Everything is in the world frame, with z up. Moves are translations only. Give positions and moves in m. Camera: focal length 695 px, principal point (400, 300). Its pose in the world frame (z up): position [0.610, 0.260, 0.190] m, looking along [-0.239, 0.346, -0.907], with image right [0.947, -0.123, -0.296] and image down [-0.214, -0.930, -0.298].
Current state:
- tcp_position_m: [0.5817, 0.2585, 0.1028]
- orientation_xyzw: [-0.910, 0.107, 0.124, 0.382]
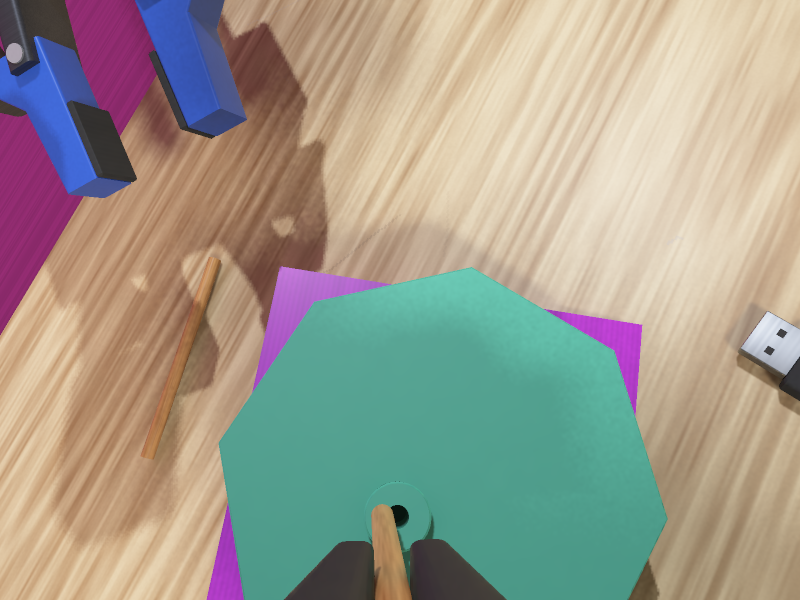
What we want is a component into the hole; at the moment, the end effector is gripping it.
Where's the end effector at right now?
[0.5817, 0.2585, 0.1028]
